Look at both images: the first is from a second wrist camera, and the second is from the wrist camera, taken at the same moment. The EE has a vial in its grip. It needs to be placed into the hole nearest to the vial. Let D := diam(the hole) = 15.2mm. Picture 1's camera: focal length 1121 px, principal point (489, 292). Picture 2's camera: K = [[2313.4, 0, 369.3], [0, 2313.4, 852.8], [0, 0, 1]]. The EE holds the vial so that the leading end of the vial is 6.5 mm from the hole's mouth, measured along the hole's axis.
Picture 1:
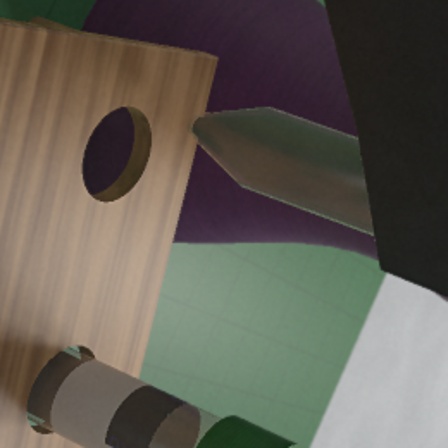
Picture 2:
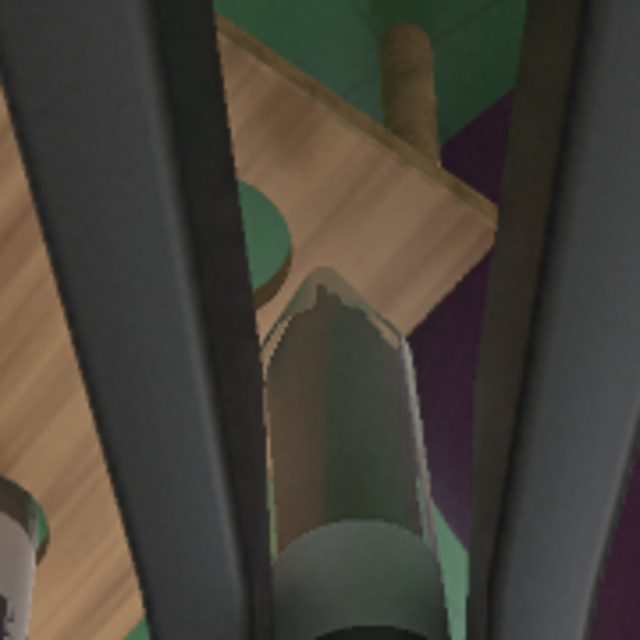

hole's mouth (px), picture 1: (118, 154)
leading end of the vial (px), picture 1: (193, 124)
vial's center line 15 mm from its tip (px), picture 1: (277, 154)
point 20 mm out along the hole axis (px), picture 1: (225, 197)
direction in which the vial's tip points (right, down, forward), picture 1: [-0.91, -0.34, 0.23]
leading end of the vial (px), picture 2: (323, 282)
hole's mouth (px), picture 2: (204, 250)
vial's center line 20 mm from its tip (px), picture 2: (340, 439)
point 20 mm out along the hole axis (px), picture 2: (198, 393)
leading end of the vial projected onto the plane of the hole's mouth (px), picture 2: (322, 237)
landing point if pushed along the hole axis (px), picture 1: (159, 111)
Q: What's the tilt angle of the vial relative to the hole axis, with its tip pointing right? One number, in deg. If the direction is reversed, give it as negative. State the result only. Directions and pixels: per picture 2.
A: -3.2
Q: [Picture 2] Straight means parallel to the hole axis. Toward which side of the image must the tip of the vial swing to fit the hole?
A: Right
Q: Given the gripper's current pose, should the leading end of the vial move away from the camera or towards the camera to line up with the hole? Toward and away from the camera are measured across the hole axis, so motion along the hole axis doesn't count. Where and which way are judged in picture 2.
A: away
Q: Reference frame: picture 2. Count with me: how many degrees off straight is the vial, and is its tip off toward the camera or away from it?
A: 2.3 degrees, toward the camera.
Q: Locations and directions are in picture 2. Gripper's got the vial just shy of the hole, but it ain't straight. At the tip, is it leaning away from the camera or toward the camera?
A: Toward
